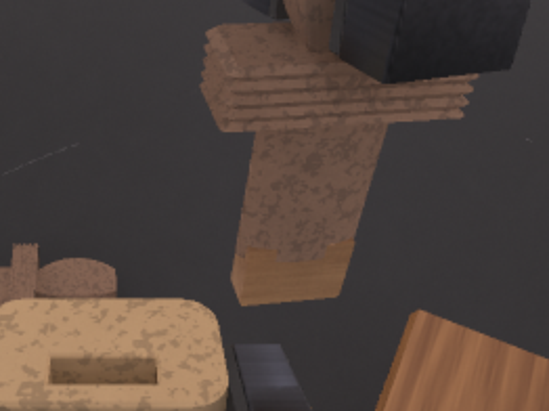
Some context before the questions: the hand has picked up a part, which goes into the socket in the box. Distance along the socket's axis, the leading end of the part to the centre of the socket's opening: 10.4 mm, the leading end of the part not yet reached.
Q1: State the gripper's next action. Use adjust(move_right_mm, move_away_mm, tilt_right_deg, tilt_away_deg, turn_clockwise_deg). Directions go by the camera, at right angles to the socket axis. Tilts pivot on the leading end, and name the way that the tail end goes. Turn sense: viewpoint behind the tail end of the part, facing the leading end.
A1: adjust(-31.7, -13.5, -3, 9, 8)
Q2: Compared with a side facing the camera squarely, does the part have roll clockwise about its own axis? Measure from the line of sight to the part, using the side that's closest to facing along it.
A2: no
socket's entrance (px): (102, 368)
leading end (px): (283, 289)
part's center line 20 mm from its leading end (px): (303, 207)
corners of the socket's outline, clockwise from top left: (50, 355), (156, 355), (157, 382), (47, 382)
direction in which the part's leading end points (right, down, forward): [-0.03, 0.80, 0.60]
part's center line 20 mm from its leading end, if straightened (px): (296, 195)
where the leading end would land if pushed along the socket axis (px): (278, 334)
